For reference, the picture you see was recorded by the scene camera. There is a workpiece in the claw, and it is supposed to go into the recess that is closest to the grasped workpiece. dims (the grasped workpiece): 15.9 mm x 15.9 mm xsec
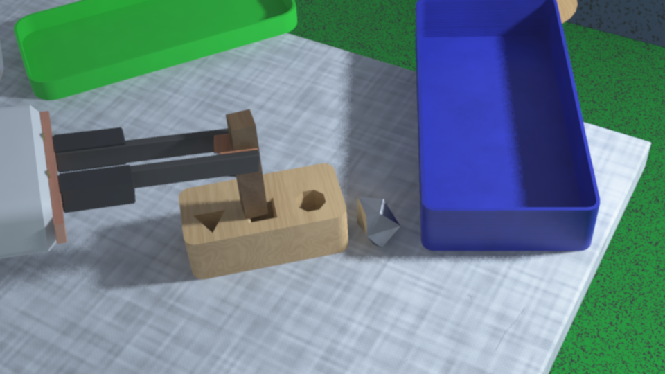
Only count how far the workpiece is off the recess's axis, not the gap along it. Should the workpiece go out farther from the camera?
No
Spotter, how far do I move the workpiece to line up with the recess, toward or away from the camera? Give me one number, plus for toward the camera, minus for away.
+1.8 mm
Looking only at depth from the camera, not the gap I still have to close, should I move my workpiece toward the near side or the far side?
Toward the near side.
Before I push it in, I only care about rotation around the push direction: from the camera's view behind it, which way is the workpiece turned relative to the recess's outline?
Counterclockwise
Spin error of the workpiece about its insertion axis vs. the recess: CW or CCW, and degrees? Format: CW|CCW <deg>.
CCW 5.2
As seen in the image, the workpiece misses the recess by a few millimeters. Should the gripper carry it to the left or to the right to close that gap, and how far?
To the right, 4.3 mm
